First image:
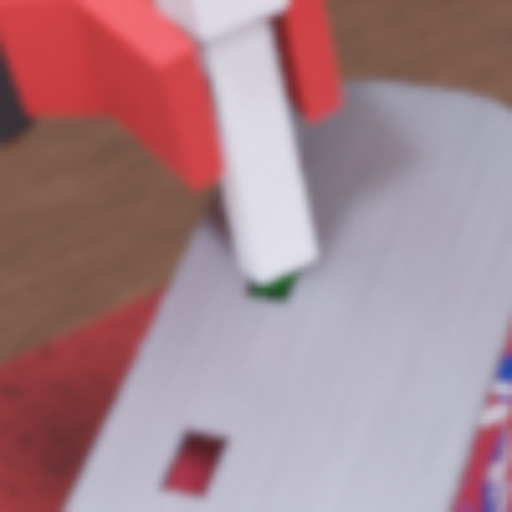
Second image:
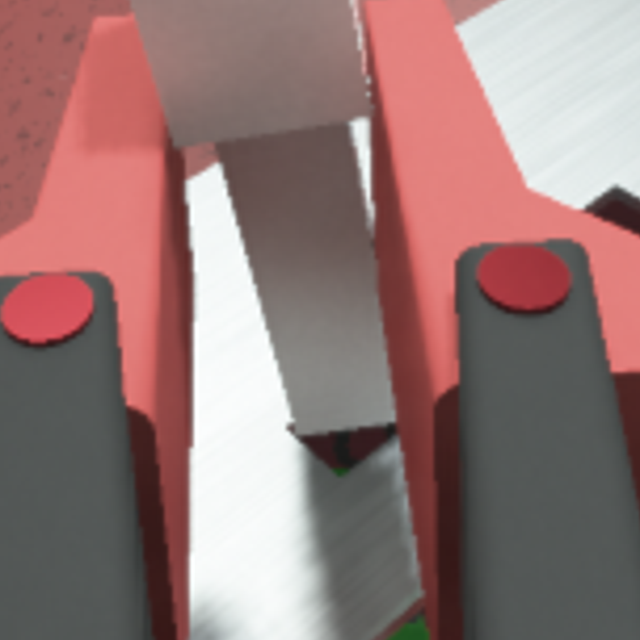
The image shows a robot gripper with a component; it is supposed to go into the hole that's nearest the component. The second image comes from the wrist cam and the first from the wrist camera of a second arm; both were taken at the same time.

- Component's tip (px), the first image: [278, 261]
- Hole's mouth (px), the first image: [276, 273]
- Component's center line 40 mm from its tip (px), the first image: [224, 15]
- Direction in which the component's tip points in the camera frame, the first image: [0.20, 0.83, 0.52]
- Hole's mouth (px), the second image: [358, 417]
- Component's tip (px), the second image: [348, 395]
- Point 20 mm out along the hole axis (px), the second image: [346, 220]
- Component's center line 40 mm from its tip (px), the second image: [270, 71]
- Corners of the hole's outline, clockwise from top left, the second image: [283, 427], [373, 361], [432, 406], [340, 478]
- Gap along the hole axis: 2.2 mm
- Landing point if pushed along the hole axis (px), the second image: [349, 416]
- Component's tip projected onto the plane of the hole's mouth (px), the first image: [280, 271]
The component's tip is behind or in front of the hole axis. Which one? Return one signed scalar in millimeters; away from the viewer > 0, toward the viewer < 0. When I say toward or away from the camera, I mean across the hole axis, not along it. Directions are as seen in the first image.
0.1
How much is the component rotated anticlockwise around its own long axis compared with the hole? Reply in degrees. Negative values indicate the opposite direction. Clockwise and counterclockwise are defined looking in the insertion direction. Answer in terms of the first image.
-39
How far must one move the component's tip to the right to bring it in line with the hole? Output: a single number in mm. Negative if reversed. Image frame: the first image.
-0.7
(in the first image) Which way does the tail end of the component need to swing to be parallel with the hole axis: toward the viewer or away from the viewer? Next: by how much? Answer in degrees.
Toward, 16°
